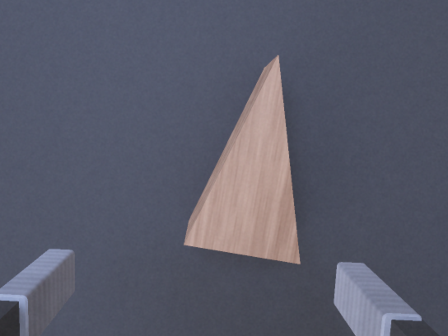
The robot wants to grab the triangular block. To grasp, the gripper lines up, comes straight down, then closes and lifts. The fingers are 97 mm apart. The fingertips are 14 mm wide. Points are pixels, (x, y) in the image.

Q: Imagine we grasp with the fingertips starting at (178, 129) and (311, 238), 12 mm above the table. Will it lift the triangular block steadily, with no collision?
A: Yes
